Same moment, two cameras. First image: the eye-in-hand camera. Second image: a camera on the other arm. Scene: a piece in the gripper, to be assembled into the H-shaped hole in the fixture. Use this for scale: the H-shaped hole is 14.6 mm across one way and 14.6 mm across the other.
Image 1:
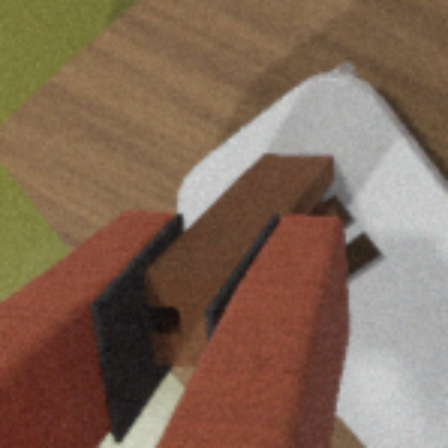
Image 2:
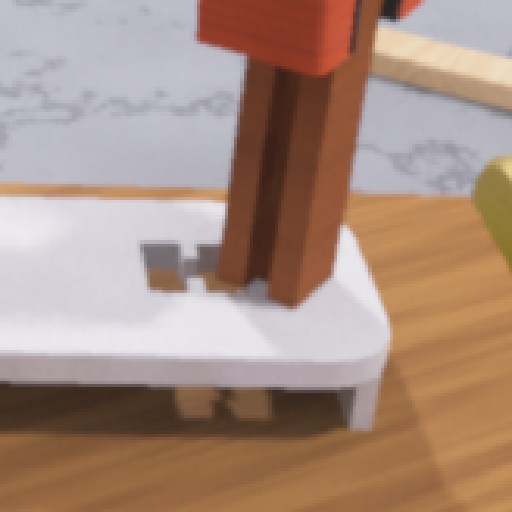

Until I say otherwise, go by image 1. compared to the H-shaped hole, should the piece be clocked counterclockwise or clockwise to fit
counterclockwise
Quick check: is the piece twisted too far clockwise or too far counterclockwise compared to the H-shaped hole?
clockwise
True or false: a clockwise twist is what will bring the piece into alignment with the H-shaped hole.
False
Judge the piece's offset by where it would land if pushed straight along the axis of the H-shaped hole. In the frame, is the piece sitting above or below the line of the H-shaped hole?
Above
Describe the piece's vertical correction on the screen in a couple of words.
Move it down
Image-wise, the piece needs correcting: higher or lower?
Lower
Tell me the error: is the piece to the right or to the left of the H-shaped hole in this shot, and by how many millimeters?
To the left, 4.5 millimeters
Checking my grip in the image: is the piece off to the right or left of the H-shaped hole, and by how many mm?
Left, 4.5 mm
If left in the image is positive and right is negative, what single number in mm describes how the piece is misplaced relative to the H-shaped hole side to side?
+4.5 mm
